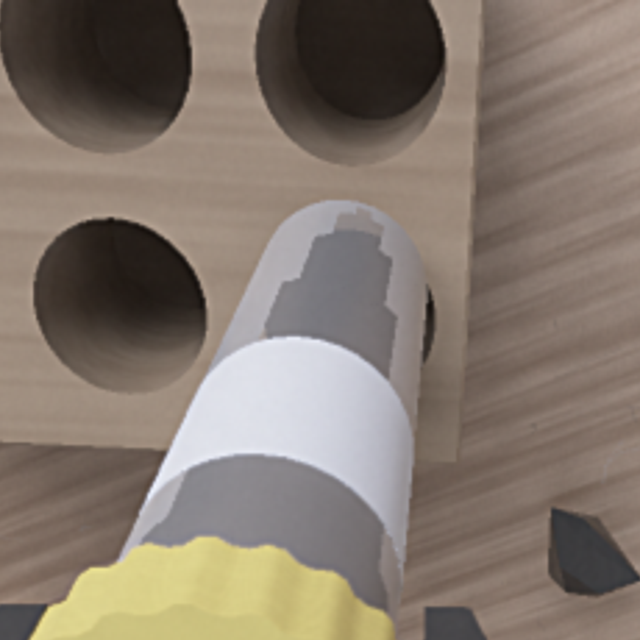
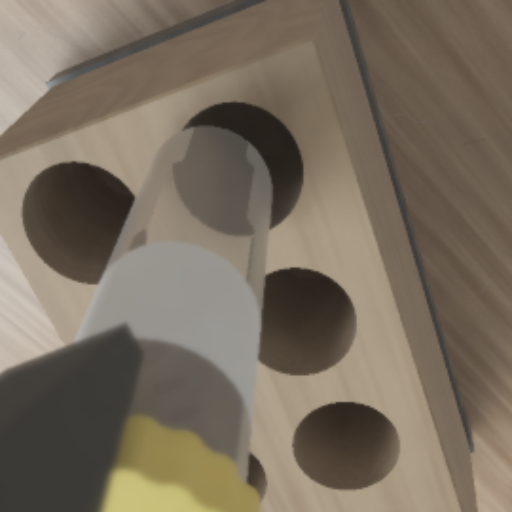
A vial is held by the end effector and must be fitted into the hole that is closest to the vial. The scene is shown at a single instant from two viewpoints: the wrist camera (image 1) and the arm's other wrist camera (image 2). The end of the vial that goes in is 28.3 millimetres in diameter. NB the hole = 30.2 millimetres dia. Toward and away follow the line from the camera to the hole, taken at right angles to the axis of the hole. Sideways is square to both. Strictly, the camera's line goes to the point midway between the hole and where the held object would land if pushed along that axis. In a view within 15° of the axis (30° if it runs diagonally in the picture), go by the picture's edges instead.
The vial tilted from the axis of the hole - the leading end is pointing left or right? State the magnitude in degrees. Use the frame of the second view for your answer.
3 degrees left

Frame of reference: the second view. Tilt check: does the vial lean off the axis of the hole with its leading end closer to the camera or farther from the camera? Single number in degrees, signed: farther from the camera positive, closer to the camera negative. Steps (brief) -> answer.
If it were straight, the vial would be seen about 22° from end-on
It's seen about 20° from end-on
Its tail end leans 22 - 20 = 2° closer to the camera, so its leading end points farther from the camera
Answer: 2

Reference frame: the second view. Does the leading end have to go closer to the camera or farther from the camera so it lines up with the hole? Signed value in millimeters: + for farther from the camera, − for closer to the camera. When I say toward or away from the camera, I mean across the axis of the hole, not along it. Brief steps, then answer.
The second view: leading end at (210, 190), hole at (237, 172)
The first view: leading end at (344, 286), hole at (349, 320)
Let g be the gap along the axis, d the offset away from the second view's camera, and s the offset to the right in the second view
s ≈ -4.2 mm
In the second view it looks 5.9 mm out along the axis: 0.34 g + 0.94 d + 0.03 s = 5.9
In the first view it looks -5.0 mm out along the axis: 0.26 g - 0.48 d + 0.84 s = -5.0
Solving: g = 3.7 mm, d = 5.1 mm
Answer: -5.1
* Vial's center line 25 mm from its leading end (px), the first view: (330, 337)
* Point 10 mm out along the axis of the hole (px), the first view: (345, 336)
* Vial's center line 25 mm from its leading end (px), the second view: (199, 231)
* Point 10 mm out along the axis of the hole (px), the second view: (232, 187)
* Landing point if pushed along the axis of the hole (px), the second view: (212, 184)
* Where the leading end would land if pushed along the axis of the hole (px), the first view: (345, 281)

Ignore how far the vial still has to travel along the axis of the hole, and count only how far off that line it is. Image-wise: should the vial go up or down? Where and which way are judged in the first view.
Down

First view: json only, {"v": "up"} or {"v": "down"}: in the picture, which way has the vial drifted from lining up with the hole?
{"v": "up"}

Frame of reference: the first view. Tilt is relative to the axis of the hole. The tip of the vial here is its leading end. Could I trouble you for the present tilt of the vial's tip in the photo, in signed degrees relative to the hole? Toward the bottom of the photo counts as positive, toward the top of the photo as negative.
-4°
